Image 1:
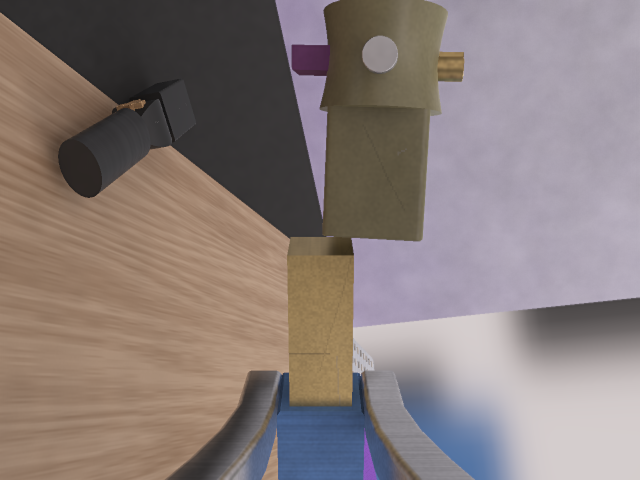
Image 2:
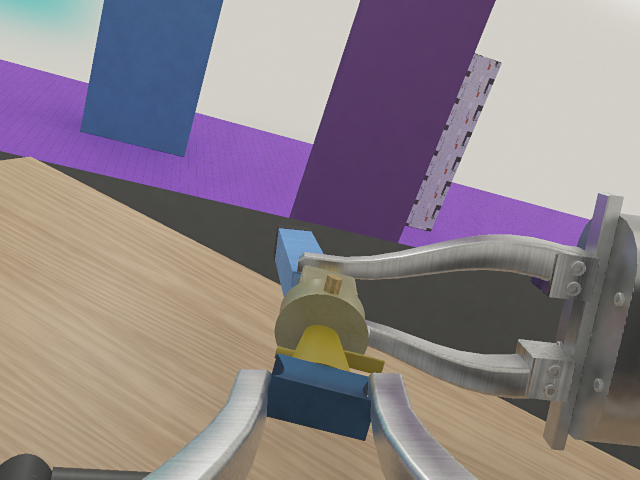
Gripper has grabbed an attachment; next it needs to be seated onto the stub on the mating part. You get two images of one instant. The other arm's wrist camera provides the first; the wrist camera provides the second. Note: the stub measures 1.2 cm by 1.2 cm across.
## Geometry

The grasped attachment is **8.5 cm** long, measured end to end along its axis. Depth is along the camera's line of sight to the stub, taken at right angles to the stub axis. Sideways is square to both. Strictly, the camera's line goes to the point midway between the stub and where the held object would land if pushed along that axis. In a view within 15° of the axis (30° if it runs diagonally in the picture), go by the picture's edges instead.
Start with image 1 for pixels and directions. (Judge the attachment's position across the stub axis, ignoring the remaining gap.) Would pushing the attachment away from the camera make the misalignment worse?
Yes
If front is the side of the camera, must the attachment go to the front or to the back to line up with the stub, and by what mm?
To the front, 1.6 mm.
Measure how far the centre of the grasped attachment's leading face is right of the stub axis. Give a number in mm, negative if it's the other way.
+10.0
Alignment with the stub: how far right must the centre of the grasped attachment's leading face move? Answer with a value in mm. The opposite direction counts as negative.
-10.0
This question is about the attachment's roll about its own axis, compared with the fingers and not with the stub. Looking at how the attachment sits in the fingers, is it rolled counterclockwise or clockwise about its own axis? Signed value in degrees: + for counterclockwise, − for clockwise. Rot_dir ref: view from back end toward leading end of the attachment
-13
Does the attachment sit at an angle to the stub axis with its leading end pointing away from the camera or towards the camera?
towards
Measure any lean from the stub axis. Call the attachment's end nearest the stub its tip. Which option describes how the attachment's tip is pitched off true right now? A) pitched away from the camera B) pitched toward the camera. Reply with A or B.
B
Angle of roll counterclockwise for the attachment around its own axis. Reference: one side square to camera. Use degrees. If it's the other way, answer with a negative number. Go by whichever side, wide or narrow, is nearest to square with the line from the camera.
-2
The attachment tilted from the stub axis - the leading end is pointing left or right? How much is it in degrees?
2 degrees left
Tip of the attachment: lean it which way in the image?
Right
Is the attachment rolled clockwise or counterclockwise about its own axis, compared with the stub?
clockwise
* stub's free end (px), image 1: [320, 245]
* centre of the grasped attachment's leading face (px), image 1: [373, 233]
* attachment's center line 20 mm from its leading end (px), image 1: [379, 126]
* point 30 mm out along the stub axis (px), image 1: [320, 81]
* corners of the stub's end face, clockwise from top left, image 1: [290, 237], [351, 237], [354, 255], [287, 255]
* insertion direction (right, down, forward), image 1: [0.00, 0.96, 0.27]
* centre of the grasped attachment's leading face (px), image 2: [323, 296]
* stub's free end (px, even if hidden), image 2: [322, 322]
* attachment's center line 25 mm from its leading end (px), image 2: [322, 318]
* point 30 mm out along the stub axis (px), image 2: [335, 359]
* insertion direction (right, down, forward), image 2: [-0.14, -0.23, 0.96]
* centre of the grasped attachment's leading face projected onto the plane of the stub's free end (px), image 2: [322, 294]
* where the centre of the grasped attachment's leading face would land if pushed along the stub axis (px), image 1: [373, 243]
